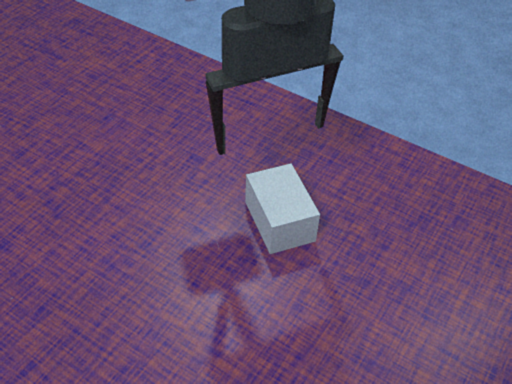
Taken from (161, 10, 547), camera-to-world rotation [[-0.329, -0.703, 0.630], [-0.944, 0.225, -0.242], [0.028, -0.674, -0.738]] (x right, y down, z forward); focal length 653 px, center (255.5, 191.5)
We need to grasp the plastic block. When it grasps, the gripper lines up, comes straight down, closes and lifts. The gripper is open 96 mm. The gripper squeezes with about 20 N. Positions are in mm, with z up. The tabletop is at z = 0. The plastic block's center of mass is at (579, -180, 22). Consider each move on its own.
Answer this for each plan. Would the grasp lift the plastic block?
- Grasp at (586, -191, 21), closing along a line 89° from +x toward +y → Yes
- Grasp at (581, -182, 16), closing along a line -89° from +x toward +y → Yes
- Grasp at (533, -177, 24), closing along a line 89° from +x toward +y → No
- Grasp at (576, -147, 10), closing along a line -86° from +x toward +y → No
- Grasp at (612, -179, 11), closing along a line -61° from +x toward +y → No
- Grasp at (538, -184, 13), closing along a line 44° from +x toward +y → No
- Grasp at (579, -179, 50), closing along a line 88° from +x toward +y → No
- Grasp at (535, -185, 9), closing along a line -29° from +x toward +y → No
